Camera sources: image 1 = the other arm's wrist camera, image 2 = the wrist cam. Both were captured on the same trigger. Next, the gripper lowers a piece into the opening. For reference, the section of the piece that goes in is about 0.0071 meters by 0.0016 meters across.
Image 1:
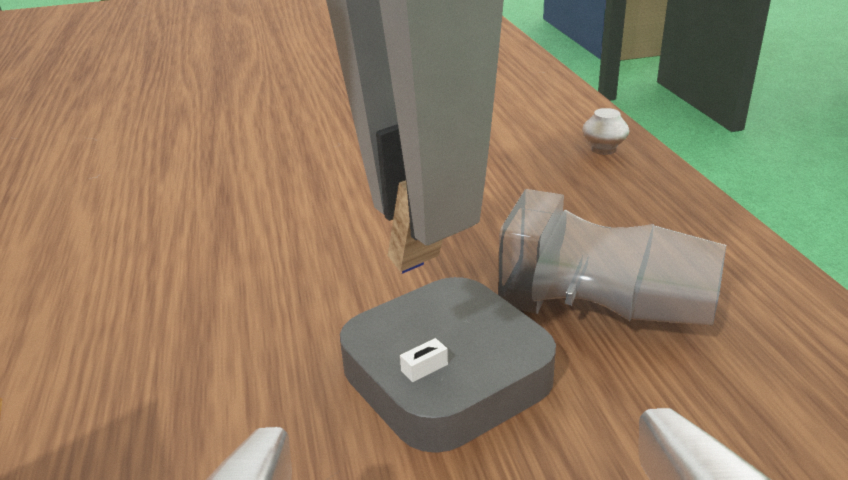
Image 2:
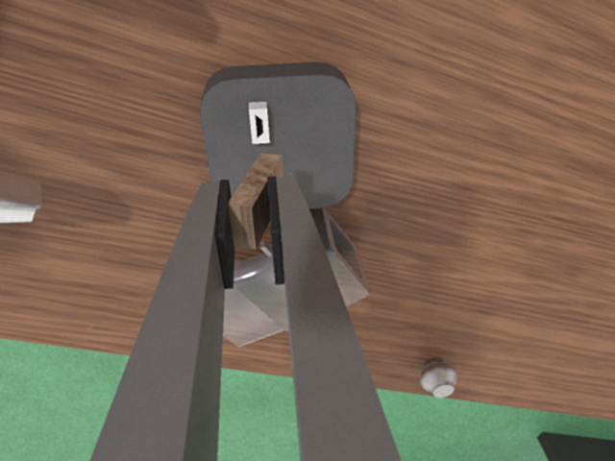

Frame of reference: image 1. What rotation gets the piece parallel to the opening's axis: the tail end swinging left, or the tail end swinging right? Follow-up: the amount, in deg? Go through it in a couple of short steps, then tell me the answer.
Tip at (410, 267)
10 mm back along its center line: (415, 242)
If it were straight, that would be at (409, 235)
The difference has a component of 6.5 px right
At about 3.85 px/mm, that's 6.5 / 3.85 = 1.7 mm
Its tail end leans asin(1.7 / 10) = 10° that way, so its tip points left
So: Left, 10 degrees
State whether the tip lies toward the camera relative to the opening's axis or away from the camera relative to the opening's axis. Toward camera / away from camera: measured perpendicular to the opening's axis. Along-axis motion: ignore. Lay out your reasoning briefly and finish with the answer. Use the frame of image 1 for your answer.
Image 1: tip at (410, 267), opening at (423, 351)
Image 2: tip at (277, 165), opening at (259, 126)
Let g be the gap along the axis, d the offset away from image 1's camera, and s the offset to the right in image 1
s ≈ -2.2 mm
In image 1 it looks 22.5 mm out along the axis: 0.76 g + 0.65 d = 22.5
In image 2 it looks 4.6 mm across the axis (right is positive): 0.86 d - 0.5 s = 4.6
Solving: g = 26.1 mm, d = 4.1 mm
So: Away
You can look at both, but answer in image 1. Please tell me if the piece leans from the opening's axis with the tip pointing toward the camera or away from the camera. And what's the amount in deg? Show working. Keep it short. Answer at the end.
Tip at (410, 267)
10 mm back along its center line: (415, 242)
If it were straight, that would be at (409, 235)
The difference has a component of 5.6 px toward the camera
At about 2.02 px/mm, that's 5.6 / 2.02 = 2.8 mm
Its tail end leans asin(2.8 / 10) = 16° that way, so its tip points away from the camera
So: Away, 16 degrees
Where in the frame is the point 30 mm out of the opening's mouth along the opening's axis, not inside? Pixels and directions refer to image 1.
(419, 263)
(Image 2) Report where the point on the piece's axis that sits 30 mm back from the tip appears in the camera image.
(243, 225)
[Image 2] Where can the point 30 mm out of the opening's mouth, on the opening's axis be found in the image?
(261, 172)
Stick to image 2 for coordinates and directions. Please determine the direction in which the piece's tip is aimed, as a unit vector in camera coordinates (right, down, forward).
[0.23, -0.59, 0.77]
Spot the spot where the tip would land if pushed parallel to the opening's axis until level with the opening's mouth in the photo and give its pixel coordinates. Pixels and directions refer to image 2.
(273, 126)
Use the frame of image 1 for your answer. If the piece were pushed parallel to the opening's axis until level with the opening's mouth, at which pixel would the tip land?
(415, 343)
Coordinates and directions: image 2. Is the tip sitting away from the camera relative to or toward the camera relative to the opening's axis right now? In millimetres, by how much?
Away, 0.3 mm
